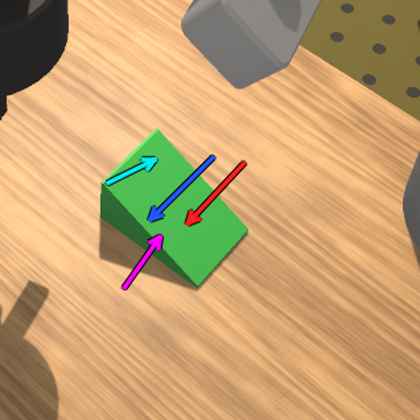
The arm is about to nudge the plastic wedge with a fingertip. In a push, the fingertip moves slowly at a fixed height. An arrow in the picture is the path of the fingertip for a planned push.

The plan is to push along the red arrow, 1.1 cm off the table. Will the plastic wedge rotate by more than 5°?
Yes.
